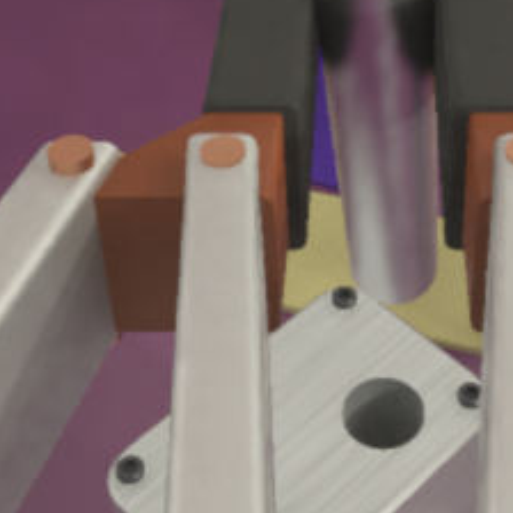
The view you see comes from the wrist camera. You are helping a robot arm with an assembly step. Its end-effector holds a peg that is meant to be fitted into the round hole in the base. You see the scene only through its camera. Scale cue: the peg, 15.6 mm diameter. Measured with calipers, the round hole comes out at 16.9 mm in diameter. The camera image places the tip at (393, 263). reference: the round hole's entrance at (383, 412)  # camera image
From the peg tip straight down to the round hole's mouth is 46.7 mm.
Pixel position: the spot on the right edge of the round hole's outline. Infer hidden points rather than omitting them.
(425, 412)

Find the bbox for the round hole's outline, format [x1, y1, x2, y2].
[341, 377, 425, 449]

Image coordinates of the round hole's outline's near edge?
(383, 449)

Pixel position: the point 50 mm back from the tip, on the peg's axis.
(382, 109)

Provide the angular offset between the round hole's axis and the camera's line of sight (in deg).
35 deg

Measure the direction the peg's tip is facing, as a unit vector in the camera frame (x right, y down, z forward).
[0.05, 0.61, 0.79]

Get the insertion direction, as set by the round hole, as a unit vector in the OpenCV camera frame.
[0.01, 0.80, 0.60]

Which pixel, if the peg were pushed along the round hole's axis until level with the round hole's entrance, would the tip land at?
(393, 421)

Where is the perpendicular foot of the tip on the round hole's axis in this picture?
(382, 255)

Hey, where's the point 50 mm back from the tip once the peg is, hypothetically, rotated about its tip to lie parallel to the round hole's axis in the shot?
(394, 43)

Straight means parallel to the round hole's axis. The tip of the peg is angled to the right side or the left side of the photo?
It is angled to the right side.

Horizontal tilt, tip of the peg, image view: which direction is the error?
Right

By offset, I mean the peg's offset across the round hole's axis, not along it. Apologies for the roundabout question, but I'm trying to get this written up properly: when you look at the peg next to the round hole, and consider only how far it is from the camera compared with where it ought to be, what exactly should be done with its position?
Move it farther from the camera

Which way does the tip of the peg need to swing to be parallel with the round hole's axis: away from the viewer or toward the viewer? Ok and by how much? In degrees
Toward, 15 deg

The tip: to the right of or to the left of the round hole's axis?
Right
